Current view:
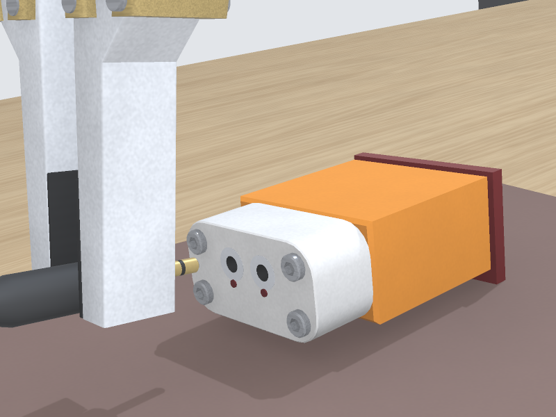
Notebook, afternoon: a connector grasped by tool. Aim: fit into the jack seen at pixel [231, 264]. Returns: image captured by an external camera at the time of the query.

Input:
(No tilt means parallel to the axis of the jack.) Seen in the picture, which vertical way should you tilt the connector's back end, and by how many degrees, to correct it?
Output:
Down, 7°

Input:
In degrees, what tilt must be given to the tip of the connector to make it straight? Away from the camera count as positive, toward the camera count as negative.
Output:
-3°

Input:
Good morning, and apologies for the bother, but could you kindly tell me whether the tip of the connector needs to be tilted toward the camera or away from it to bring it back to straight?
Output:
Toward

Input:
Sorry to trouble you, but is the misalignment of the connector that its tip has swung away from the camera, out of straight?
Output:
Yes

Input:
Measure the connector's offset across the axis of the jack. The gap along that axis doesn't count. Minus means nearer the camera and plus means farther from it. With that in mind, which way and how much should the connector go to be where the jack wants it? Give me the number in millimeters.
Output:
+5.0 mm

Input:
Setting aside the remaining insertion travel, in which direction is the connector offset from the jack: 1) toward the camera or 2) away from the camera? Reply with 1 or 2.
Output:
1

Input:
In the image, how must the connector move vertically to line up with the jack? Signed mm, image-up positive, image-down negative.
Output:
-2.9 mm

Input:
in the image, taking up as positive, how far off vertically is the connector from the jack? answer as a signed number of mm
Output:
+2.9 mm

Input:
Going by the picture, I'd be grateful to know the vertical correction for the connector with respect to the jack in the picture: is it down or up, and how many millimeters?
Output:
Down, 2.9 mm
